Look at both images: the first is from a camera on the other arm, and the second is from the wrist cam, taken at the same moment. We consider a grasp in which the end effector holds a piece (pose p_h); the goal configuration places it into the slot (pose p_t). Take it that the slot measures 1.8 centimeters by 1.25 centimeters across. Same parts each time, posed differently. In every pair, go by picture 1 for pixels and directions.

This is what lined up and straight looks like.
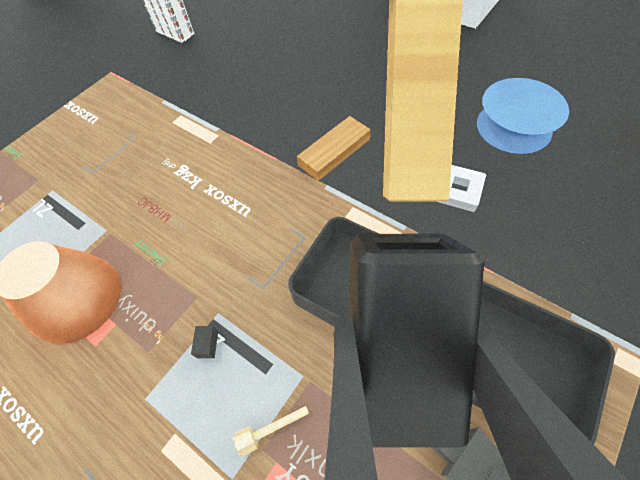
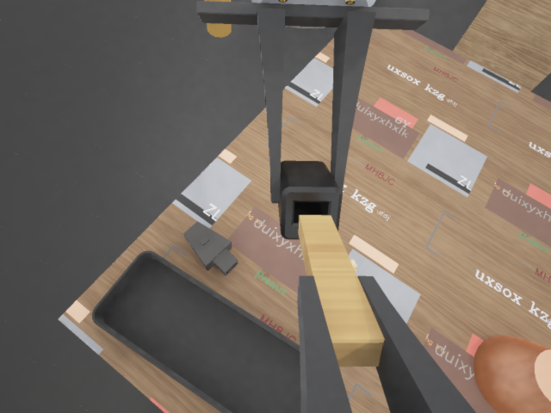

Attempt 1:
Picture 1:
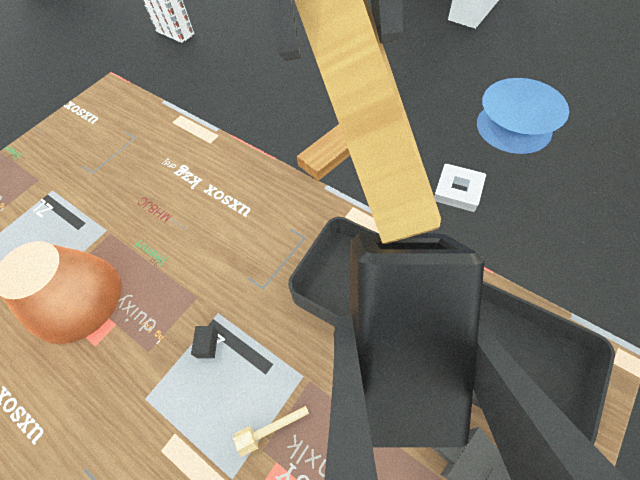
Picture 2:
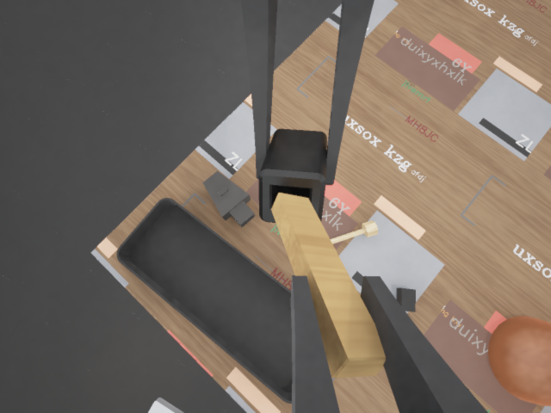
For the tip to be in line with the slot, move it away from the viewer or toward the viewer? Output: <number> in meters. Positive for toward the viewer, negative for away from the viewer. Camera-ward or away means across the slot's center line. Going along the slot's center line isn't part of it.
0.000
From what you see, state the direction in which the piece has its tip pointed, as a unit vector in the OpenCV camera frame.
[0.36, 0.92, 0.14]
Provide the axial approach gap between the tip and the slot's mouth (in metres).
0.003 m

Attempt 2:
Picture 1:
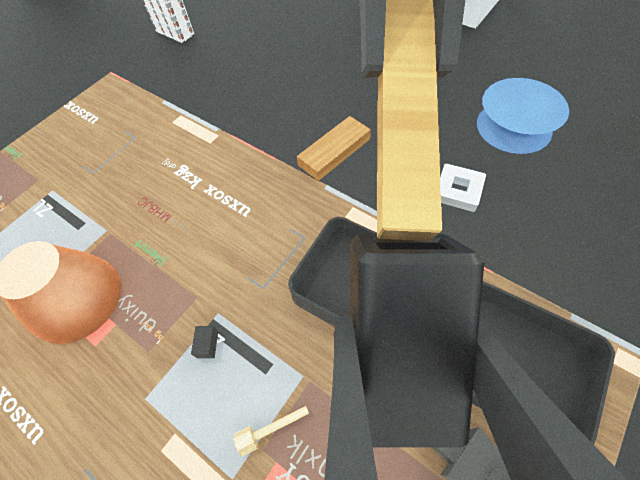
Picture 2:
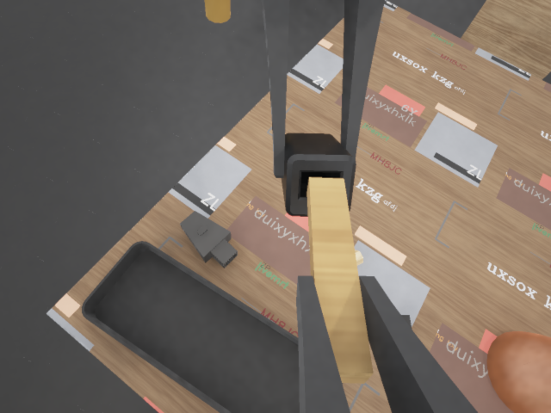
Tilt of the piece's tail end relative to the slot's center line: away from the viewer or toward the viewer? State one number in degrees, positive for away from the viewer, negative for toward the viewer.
26
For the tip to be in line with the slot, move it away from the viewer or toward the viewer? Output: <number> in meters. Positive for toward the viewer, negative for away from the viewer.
-0.002
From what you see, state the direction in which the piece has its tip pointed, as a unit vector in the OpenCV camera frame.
[-0.04, 0.97, -0.25]
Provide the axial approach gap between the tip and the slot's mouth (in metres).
0.002 m

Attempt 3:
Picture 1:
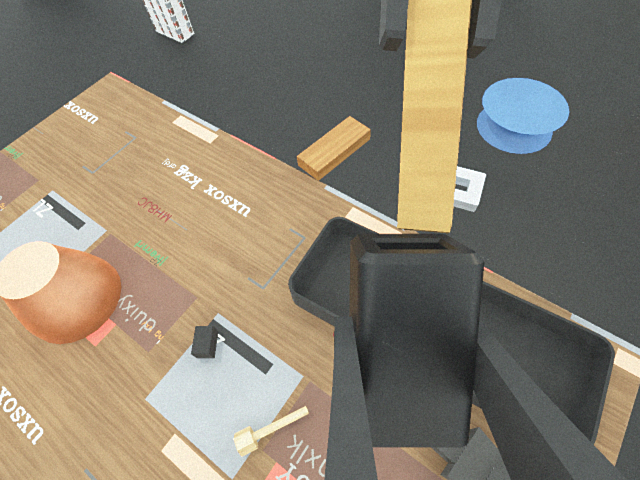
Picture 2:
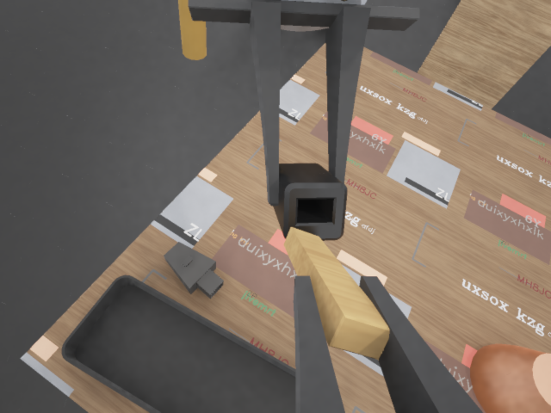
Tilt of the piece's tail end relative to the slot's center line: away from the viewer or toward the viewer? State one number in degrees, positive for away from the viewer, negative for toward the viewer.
-5
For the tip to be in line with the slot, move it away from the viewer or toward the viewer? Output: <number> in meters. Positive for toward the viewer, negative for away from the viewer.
0.016
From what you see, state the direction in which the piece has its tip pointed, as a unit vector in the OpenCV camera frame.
[0.01, 0.96, 0.28]
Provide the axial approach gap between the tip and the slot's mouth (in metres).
0.002 m
